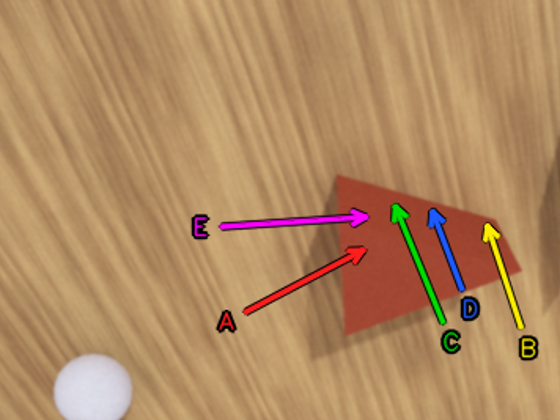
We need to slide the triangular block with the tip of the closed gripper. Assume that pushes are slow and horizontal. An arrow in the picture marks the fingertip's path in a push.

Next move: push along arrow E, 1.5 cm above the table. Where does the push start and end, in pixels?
From (222, 226) to (365, 217)

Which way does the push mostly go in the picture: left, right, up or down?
right

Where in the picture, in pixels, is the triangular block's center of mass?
(395, 250)

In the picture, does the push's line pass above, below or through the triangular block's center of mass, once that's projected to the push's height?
Above it

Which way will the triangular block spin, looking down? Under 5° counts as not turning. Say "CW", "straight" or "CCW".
CW
